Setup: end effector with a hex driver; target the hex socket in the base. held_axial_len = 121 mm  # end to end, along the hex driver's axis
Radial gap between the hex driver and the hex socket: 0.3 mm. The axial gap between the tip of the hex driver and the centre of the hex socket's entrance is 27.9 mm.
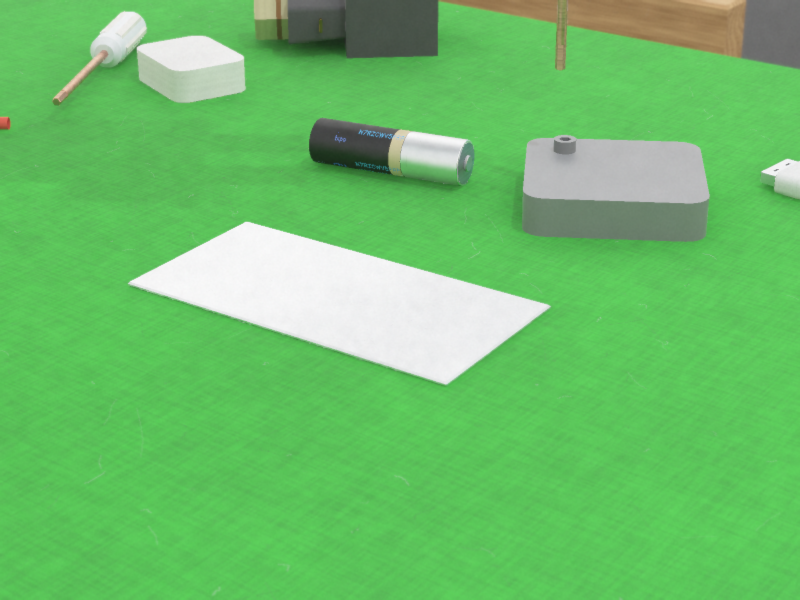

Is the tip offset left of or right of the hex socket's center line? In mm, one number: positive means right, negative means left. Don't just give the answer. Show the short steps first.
Tip at (560, 69), hex socket at (565, 138)
Gap along the axis ≈ 27.9 mm
Pushed straight in, it lands at (557, 138)
Its miss has a component of 7.8 px left
Scale that way ≈ 2.6 px/mm
Offset = 7.8 / 2.6 = 3.0 mm
Answer: -3.0
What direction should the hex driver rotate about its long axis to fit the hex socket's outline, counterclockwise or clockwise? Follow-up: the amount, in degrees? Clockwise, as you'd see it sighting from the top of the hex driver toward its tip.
Can't tell exactly from this view: probably between 13 deg clockwise and 31 deg counterclockwise. I'd look again from closer, or from another side.
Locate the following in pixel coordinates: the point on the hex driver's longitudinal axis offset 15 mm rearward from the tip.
(561, 30)
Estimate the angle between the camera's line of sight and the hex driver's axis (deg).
73
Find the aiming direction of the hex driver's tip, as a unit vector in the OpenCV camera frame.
[0.01, 0.90, 0.43]
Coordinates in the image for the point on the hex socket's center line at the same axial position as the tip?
(568, 69)
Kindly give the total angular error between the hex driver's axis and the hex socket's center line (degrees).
0
